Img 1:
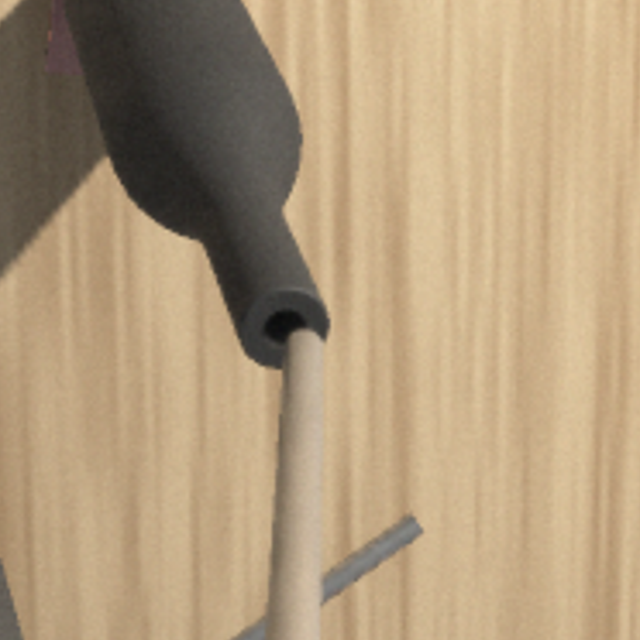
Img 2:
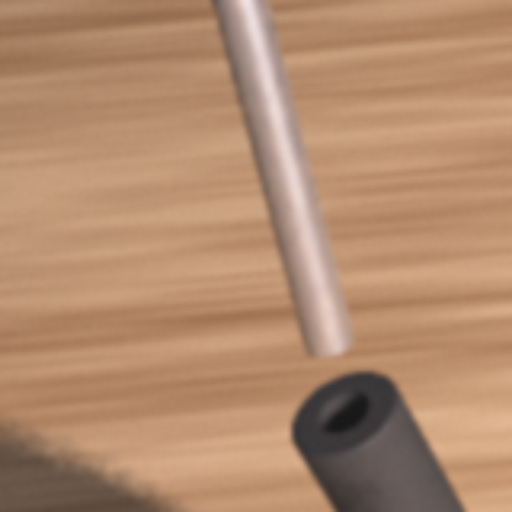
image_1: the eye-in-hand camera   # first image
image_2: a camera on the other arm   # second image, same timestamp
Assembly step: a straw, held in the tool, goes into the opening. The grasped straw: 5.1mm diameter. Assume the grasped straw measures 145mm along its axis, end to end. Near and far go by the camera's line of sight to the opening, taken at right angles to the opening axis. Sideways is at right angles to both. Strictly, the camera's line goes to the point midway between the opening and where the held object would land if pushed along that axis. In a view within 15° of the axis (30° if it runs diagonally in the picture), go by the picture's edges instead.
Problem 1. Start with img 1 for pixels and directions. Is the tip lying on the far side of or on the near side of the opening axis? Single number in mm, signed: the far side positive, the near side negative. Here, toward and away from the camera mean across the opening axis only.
-2
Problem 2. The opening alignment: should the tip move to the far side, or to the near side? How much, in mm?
Far side, 2 mm
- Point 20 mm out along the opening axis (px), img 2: [269, 284]
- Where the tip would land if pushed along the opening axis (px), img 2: [367, 409]
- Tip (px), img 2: [329, 343]
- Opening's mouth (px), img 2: [344, 412]
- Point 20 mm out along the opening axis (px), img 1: [315, 403]
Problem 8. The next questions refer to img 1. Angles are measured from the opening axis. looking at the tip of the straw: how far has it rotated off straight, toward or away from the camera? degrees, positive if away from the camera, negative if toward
+12°
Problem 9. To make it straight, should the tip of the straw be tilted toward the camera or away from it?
The tip should be tilted 12° toward the camera.
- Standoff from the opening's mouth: 11 mm
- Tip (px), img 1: [303, 348]
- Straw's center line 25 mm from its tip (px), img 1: [301, 421]
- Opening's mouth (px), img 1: [284, 329]
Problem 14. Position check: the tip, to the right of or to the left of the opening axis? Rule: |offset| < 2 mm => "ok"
ok
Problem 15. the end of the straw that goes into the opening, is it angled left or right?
right
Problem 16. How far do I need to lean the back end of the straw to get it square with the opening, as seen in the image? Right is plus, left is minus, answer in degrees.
8°
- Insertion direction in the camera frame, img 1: [-0.22, -0.41, 0.89]
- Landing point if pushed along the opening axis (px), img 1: [288, 311]
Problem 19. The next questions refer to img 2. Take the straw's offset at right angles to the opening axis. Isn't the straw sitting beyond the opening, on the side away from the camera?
No
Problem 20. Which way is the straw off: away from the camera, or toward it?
toward
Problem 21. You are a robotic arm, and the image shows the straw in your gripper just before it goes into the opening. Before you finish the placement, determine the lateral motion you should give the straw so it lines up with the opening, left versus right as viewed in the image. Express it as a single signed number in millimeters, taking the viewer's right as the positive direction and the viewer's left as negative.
-2 mm
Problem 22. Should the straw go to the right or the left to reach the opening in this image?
The left
